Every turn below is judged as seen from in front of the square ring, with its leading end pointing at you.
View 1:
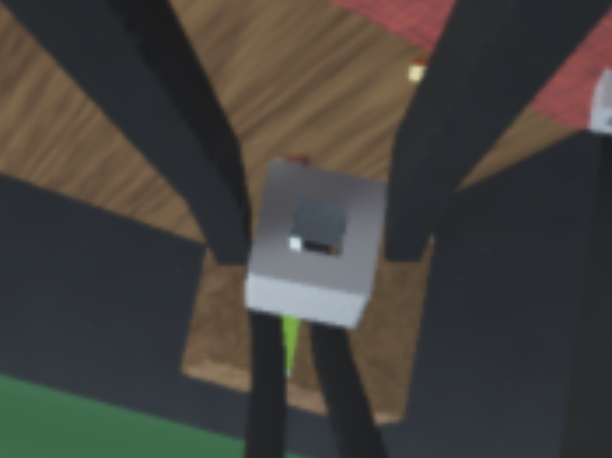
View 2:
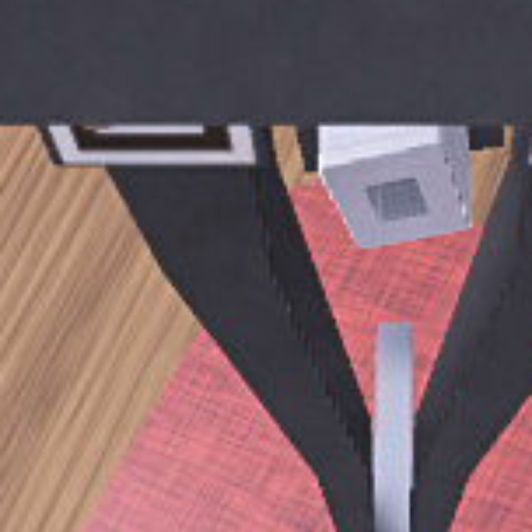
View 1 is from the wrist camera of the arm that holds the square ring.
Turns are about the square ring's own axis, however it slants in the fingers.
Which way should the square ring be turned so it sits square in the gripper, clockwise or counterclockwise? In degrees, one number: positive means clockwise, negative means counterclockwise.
11

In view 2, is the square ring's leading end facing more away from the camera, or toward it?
Toward

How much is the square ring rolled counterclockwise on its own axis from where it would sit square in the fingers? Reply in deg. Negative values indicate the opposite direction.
11

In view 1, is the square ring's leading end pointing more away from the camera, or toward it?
Away
